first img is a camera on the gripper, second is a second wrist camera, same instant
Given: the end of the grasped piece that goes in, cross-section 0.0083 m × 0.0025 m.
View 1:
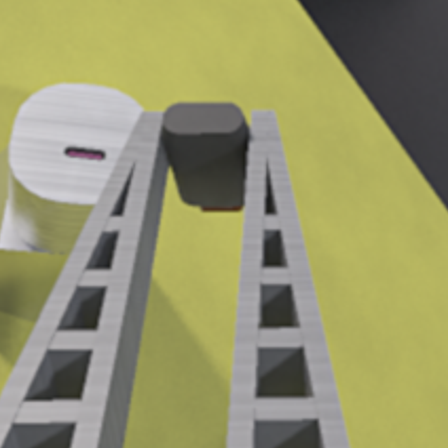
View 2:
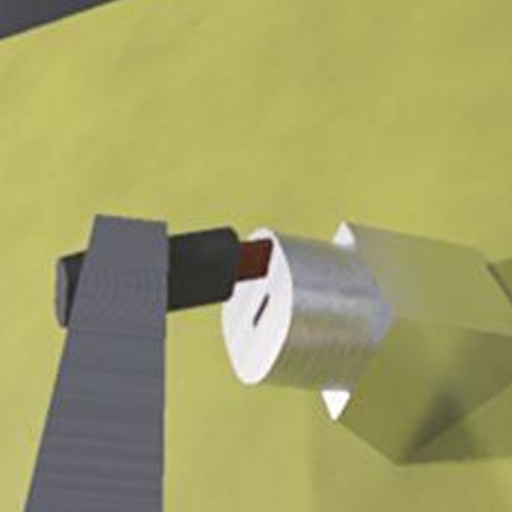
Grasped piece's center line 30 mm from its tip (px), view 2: [95, 287]
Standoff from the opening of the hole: 15 mm
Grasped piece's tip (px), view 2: [268, 257]
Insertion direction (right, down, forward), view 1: [-0.24, 0.66, 0.71]
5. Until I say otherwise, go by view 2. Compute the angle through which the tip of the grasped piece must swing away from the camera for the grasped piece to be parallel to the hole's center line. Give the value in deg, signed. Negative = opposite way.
-1
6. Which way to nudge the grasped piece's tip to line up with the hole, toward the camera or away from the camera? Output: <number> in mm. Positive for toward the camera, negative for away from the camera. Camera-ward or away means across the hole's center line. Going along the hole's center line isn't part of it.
-32
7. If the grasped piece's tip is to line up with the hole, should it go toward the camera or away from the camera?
Away
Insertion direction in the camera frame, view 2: [0.90, 0.18, 0.40]
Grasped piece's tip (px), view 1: [221, 206]
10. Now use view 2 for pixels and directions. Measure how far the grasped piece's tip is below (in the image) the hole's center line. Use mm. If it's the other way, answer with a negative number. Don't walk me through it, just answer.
-10
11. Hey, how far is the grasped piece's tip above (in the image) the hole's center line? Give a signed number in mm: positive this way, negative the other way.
10
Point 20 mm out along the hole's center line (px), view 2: [167, 296]
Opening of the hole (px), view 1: [85, 153]
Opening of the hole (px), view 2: [261, 310]
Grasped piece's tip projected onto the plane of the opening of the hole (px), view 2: [348, 271]
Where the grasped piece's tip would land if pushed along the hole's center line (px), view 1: [208, 249]
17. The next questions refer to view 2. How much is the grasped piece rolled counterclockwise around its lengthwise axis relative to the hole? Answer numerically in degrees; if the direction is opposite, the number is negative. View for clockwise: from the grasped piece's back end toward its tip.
0
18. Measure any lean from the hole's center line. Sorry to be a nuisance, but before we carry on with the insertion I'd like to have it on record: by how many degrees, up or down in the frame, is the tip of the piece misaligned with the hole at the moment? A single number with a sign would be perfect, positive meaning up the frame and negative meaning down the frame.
+18°
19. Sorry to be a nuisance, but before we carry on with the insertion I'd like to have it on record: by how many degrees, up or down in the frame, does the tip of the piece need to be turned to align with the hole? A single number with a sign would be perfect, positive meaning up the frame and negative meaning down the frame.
-18°
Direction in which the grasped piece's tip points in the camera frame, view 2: [0.90, -0.12, 0.42]
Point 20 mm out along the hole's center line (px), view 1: [92, 91]
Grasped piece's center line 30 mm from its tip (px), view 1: [206, 133]
